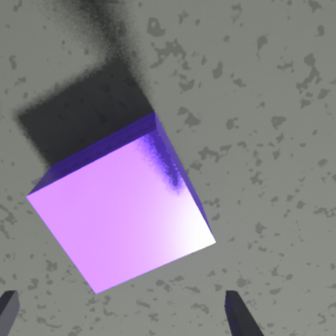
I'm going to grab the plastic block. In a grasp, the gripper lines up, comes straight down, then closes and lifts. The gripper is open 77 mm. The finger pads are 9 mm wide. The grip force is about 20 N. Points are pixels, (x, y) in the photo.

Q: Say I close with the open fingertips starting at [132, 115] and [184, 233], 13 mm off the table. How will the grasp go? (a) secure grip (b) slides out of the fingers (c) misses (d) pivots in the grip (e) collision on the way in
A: a
